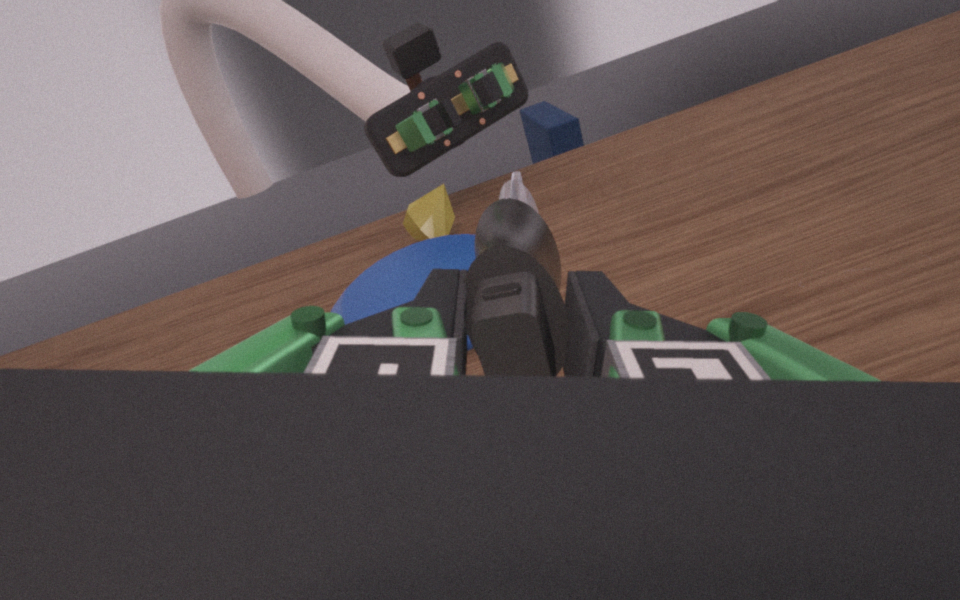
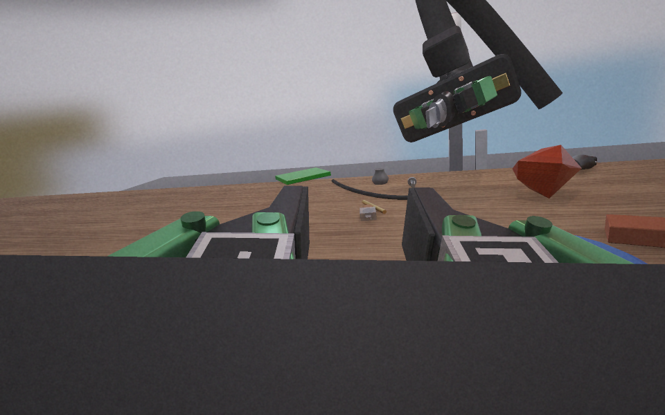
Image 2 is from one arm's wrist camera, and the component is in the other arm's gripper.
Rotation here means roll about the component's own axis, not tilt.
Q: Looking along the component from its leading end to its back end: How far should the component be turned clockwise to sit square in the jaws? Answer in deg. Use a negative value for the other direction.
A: -16
